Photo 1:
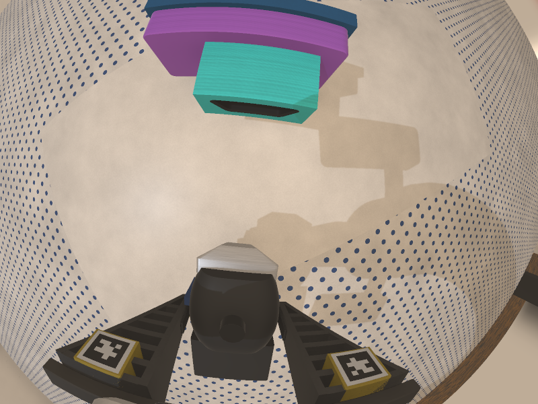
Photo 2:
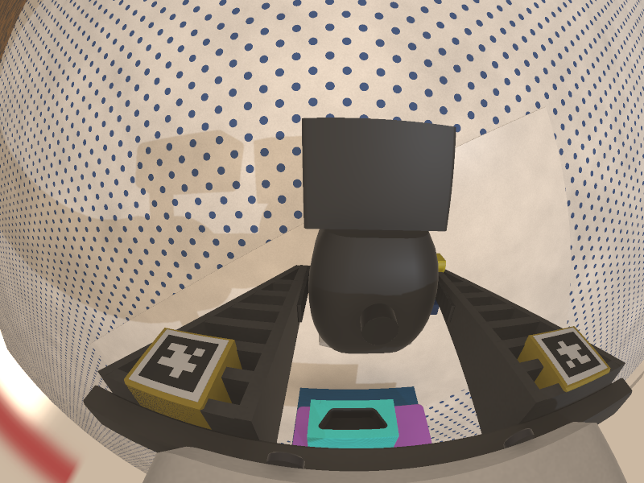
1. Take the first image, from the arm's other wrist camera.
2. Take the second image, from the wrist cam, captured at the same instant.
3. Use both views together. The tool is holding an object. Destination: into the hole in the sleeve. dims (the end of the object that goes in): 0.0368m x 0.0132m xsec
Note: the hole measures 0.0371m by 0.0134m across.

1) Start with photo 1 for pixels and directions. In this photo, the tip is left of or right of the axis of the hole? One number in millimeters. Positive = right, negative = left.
-0.1
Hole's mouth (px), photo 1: (254, 109)
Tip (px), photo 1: (239, 245)
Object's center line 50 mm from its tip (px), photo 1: (233, 330)
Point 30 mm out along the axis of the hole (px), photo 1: (246, 174)
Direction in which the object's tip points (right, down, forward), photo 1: [0.11, -0.99, -0.10]
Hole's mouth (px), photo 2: (353, 418)
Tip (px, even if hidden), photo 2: (363, 346)
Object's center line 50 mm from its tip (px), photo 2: (374, 233)
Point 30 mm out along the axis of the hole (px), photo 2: (357, 390)
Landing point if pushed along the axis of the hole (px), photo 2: (353, 418)
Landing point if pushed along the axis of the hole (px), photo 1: (254, 109)
